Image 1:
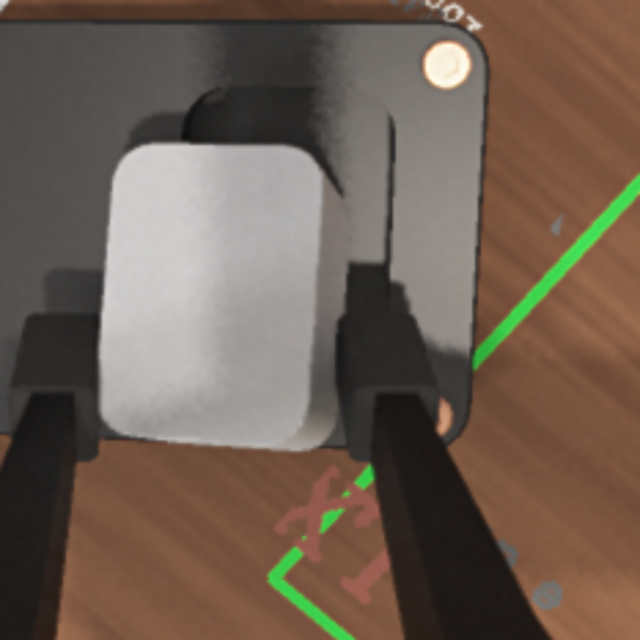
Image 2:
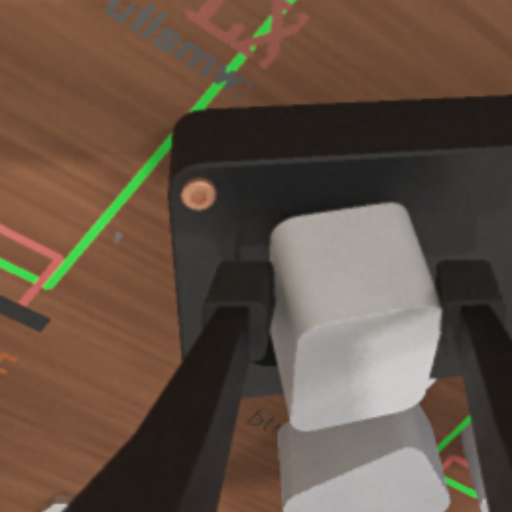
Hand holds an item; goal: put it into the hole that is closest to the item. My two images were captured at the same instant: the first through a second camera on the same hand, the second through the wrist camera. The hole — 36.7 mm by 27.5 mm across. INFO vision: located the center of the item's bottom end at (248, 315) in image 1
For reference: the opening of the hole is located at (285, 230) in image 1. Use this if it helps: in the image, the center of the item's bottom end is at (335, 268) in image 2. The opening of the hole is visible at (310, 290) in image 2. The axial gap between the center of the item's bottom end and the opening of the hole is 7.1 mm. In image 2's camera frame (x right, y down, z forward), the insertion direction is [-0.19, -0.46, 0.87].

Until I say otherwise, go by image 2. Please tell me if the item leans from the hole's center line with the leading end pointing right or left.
Left
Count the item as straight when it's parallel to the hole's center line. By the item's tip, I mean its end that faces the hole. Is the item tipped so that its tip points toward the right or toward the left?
Its tip points toward the left.
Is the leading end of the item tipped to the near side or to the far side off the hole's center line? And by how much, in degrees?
Near side, 18°
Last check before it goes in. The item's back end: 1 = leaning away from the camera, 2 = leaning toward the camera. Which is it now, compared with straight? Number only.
1
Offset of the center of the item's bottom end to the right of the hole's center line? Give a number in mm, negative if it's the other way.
5.3
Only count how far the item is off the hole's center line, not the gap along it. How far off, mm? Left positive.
-5.3 mm
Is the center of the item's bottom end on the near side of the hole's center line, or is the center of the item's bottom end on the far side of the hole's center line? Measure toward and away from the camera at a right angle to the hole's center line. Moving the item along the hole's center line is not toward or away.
Near side
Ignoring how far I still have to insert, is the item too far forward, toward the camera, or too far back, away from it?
It's too far forward.
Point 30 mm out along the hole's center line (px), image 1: (268, 260)
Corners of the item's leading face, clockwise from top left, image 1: (165, 183), (352, 187), (334, 453), (145, 440)
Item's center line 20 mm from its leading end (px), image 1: (211, 293)
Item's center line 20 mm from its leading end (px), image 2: (362, 362)
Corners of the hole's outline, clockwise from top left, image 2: (233, 216), (383, 206), (378, 356), (241, 369)
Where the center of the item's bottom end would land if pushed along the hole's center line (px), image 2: (331, 245)
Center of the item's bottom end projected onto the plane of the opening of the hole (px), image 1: (252, 306)
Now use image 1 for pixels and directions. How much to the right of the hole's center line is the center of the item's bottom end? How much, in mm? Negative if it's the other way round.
-4.2
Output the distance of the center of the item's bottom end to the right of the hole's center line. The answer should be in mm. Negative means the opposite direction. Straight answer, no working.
-4.2
